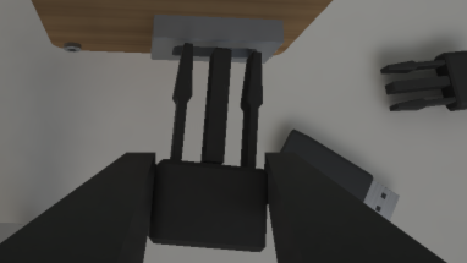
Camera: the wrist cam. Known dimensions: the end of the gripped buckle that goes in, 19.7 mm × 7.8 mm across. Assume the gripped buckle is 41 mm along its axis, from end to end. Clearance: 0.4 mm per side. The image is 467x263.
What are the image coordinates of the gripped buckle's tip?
[220, 52]
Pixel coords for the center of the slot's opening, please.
[214, 52]
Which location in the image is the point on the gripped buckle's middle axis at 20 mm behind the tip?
[213, 140]
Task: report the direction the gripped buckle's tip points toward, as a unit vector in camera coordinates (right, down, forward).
[0.08, -0.93, 0.36]
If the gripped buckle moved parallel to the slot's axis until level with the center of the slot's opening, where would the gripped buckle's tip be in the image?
[220, 42]
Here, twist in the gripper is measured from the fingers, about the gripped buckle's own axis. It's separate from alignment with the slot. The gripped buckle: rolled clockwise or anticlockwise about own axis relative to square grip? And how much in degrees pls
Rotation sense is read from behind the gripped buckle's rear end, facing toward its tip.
Clockwise, 9°
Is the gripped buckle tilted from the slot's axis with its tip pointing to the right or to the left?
Right
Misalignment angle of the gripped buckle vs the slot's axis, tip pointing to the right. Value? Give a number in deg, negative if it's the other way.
5
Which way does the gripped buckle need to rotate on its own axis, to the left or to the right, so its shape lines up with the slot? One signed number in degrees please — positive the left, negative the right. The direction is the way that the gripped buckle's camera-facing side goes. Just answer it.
1
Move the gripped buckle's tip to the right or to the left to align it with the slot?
Left
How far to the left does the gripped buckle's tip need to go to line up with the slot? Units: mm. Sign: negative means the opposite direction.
1.6
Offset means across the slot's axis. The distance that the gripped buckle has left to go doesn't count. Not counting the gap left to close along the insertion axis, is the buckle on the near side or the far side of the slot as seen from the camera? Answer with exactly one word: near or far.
near
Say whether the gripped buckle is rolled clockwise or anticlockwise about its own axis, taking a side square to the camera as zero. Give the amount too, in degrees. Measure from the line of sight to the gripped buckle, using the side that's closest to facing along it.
Clockwise, 8°
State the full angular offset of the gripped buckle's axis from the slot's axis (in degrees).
5°
